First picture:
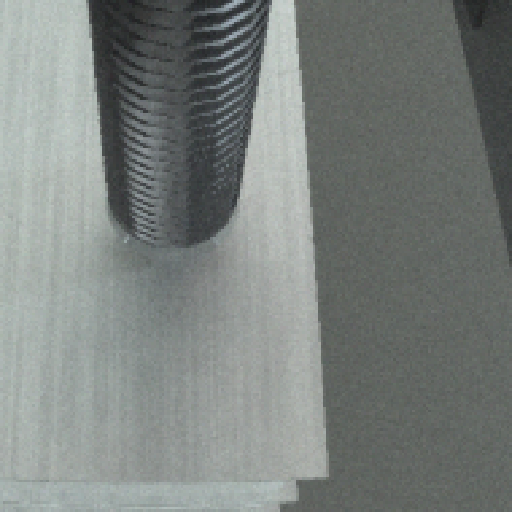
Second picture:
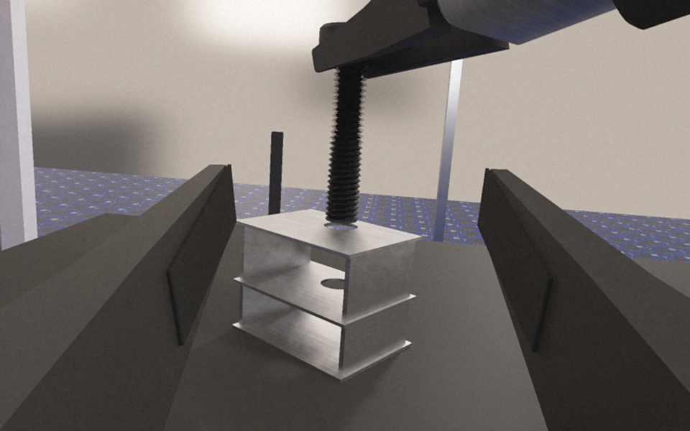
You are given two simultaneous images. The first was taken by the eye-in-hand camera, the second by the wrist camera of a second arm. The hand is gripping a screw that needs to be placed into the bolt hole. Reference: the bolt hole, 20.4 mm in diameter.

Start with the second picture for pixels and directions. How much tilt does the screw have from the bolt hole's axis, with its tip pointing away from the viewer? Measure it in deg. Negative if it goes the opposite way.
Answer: 0
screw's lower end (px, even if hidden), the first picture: [173, 190]
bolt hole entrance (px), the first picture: [173, 199]
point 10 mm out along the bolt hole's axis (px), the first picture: [174, 174]
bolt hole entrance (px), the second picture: [340, 225]
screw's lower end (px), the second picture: [341, 220]
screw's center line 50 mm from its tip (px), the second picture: [346, 135]
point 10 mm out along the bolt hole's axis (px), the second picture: [341, 209]
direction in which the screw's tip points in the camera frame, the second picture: [-0.07, 0.98, 0.20]
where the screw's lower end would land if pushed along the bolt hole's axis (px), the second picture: [340, 225]
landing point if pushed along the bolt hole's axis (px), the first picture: [173, 199]
